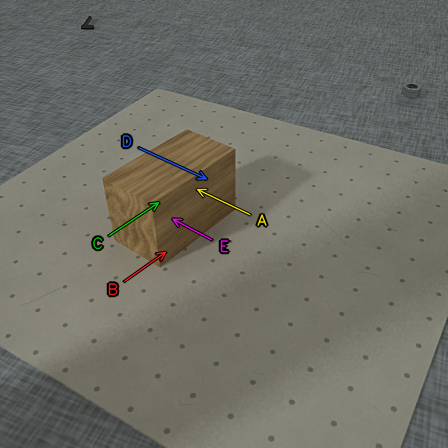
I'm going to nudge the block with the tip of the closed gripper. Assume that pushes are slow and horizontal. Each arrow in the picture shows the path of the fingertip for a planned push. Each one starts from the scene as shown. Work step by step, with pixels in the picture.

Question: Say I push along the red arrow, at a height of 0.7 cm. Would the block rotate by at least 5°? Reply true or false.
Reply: Center of mass: (174, 194)
Path: (124, 281) to (165, 252)
Looking along the push, its line passes 2.1 cm right of the center of mass.
Pushing on the right turns it counterclockwise.
Answer: true

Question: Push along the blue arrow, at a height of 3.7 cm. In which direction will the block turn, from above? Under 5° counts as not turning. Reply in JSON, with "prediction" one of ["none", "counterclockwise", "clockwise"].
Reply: Center of mass: (174, 194)
Path: (138, 147) to (206, 178)
Looking along the push, its line passes 1.5 cm left of the center of mass.
Pushing on the left turns it clockwise.
Answer: {"prediction": "clockwise"}
